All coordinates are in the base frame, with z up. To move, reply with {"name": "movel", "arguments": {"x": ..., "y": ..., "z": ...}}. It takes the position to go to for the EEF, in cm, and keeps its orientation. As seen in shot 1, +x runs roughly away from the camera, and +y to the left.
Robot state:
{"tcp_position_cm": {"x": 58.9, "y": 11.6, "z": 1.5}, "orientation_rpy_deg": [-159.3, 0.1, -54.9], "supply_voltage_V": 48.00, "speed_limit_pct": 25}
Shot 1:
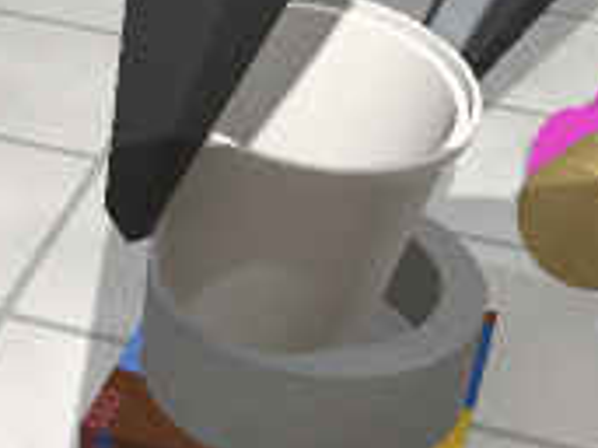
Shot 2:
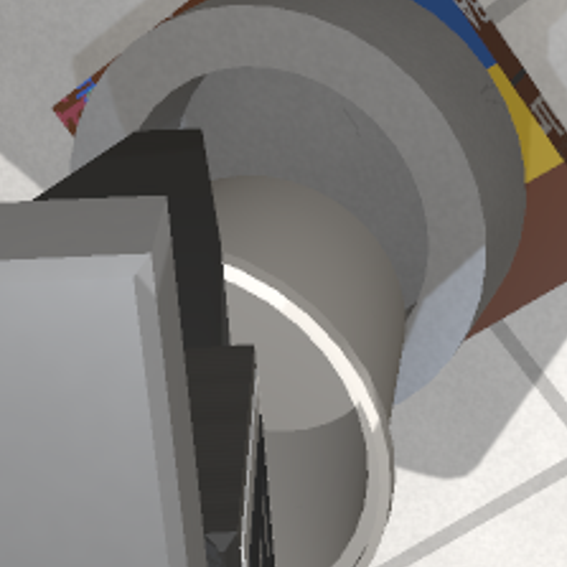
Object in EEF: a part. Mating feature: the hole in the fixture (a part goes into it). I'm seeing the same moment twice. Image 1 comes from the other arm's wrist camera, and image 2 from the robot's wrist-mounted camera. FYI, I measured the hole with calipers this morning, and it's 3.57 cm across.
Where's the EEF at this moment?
{"x": 58.9, "y": 11.6, "z": 1.5}

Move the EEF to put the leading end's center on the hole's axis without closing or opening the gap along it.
{"name": "movel", "arguments": {"x": 59.4, "y": 10.8, "z": 1.5}}
